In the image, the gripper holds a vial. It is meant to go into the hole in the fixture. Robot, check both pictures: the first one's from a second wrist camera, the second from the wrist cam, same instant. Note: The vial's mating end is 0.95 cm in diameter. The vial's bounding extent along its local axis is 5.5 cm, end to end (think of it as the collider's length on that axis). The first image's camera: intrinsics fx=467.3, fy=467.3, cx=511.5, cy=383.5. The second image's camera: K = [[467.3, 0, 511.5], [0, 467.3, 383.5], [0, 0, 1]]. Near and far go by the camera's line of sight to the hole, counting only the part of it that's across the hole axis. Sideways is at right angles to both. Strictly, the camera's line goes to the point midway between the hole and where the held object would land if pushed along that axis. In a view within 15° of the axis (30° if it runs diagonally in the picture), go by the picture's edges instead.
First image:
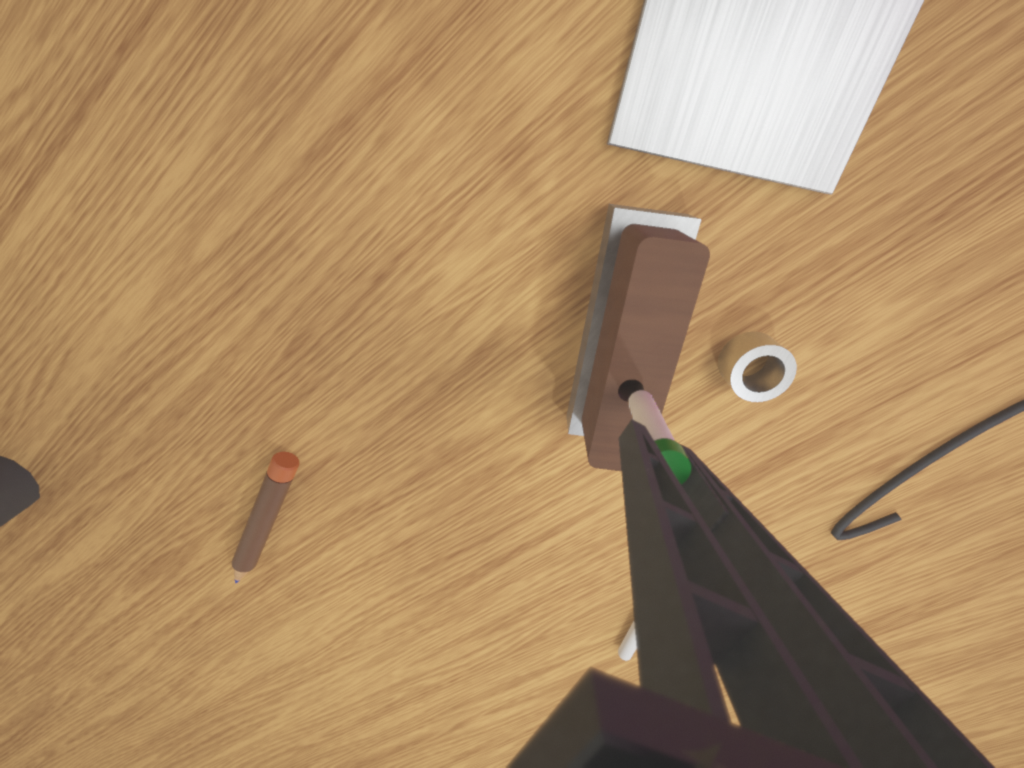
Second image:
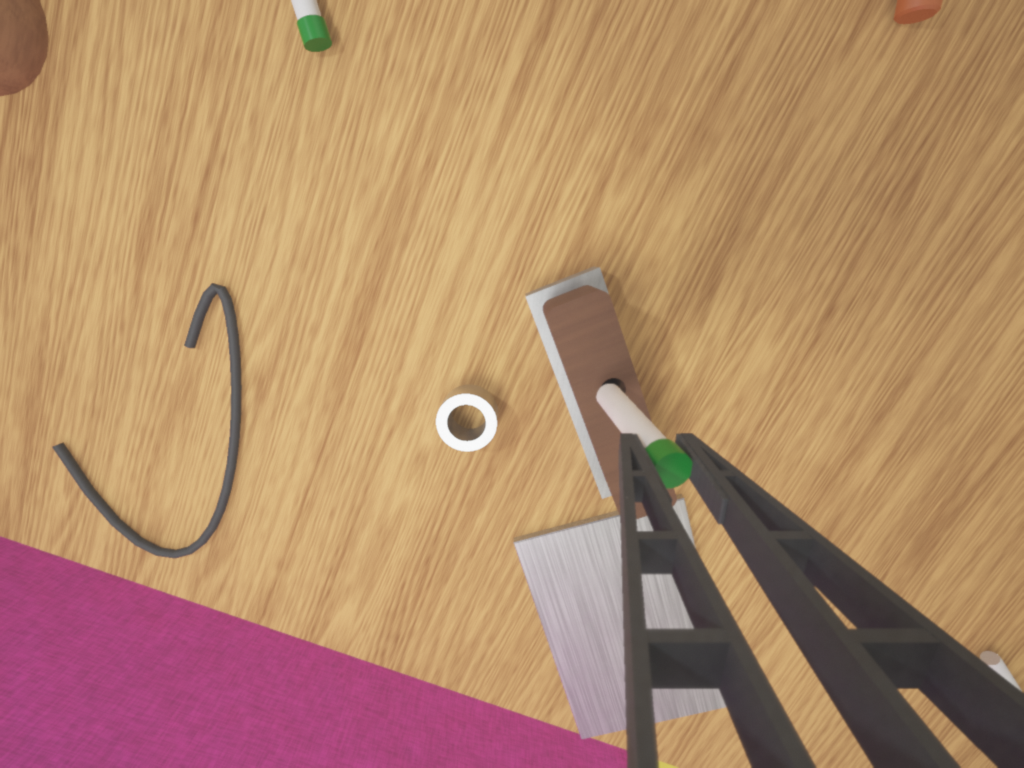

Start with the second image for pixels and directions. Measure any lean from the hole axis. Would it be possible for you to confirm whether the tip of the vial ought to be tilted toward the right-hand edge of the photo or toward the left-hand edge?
It ought to be tilted toward the right-hand edge.

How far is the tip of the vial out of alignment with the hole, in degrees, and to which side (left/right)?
8 degrees, left

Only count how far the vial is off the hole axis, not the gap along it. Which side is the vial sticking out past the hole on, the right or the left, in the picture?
left

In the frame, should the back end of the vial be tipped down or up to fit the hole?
up

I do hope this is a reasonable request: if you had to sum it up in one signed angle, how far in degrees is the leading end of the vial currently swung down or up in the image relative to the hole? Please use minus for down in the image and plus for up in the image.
+6°
